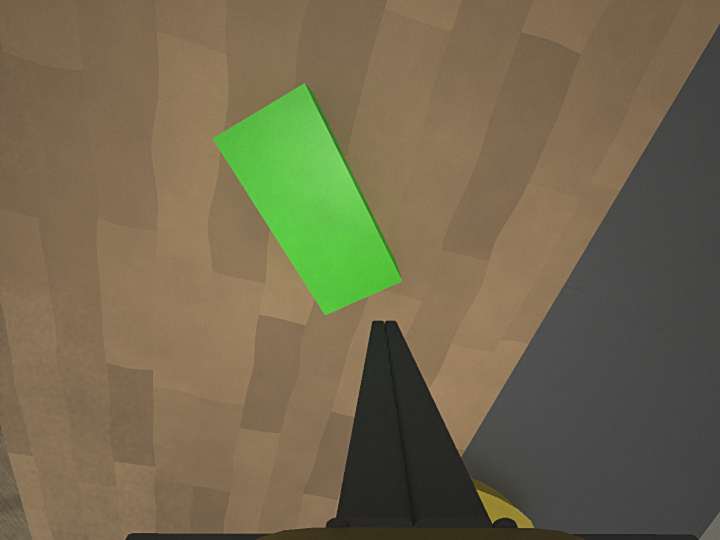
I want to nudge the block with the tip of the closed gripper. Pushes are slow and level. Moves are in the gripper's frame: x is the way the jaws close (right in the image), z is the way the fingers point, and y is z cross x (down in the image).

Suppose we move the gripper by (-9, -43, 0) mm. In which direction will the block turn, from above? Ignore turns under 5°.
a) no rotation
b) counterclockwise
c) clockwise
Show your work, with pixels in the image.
The push goes from (383, 328) to (368, 249).
In the image, it goes mostly up.
The center of mass is at (319, 210).
The push's line passes right of the center of mass.
Pushing up, right of the center of mass, turns it counterclockwise.
Answer: b
